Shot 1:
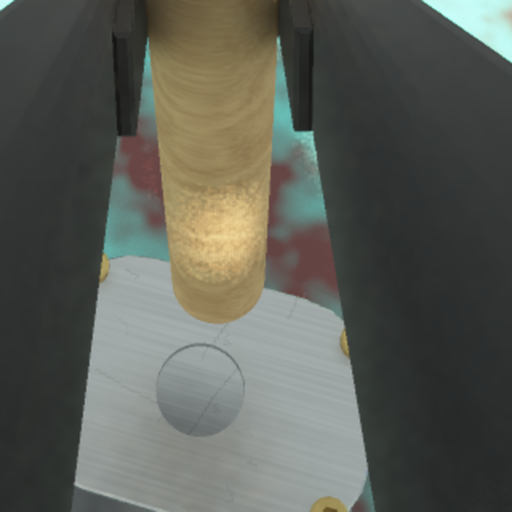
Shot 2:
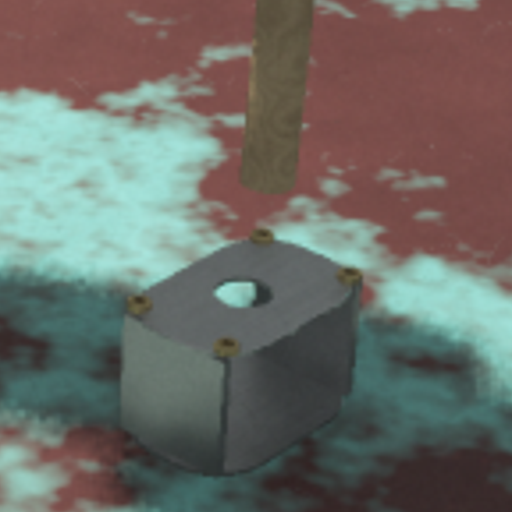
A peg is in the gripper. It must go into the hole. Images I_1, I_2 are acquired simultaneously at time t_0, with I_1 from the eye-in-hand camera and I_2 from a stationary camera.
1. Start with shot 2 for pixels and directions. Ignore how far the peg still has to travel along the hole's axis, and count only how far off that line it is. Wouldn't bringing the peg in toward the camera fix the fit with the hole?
No
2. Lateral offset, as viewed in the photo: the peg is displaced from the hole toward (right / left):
Right
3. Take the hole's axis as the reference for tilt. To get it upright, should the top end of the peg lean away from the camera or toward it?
toward
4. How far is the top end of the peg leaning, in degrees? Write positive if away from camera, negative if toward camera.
+3°
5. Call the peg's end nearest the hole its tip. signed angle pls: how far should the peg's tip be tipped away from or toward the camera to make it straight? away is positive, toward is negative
+3°
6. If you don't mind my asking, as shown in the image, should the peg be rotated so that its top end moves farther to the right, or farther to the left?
Its top end should move 2° farther to the left.
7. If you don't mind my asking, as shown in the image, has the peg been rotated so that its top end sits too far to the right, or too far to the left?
Its top end sits 2° too far to the right.
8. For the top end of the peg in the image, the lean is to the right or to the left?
right
